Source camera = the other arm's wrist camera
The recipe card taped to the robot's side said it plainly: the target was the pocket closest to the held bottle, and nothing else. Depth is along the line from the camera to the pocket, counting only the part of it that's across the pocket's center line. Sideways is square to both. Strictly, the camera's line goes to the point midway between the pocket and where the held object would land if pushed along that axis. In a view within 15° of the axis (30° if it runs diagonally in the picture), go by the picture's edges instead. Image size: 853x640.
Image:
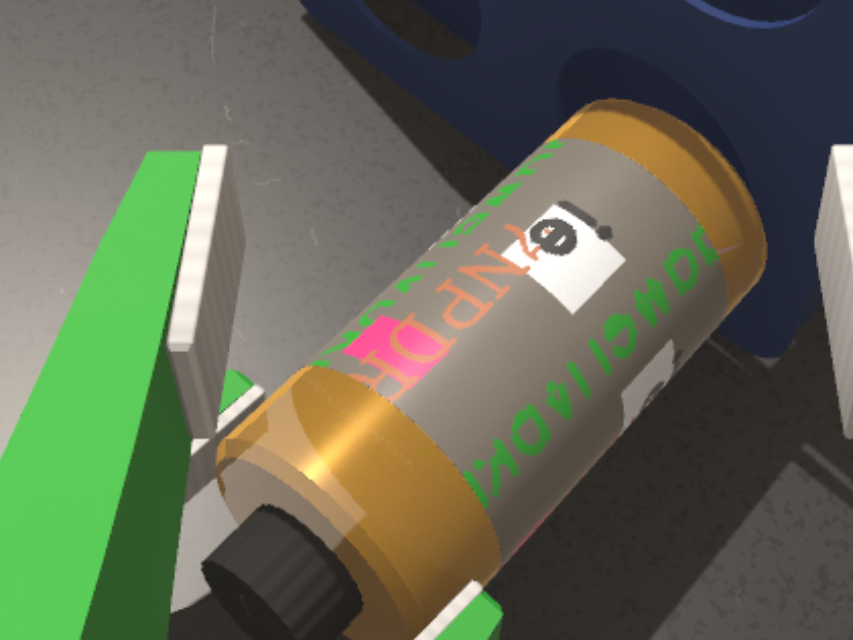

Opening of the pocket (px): (650, 154)
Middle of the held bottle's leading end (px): (669, 193)
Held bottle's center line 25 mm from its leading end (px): (585, 278)
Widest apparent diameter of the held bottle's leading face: 223 px
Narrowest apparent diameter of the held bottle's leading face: 122 px
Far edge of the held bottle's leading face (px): (626, 231)
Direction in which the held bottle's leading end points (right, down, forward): [0.63, -0.57, 0.52]
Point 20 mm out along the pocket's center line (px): (578, 219)
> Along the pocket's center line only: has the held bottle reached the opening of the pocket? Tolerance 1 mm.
Yes
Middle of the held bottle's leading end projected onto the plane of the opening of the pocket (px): (672, 190)
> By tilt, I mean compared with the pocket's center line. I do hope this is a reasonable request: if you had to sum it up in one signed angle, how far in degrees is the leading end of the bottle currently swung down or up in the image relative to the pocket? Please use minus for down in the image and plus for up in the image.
+2°
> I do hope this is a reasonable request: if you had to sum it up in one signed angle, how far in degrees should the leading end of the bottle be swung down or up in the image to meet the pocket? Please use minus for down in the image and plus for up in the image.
-2°
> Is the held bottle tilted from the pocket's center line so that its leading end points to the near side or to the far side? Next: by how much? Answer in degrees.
1 deg to the far side
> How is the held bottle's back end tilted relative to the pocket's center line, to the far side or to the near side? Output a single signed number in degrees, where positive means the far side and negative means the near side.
-1
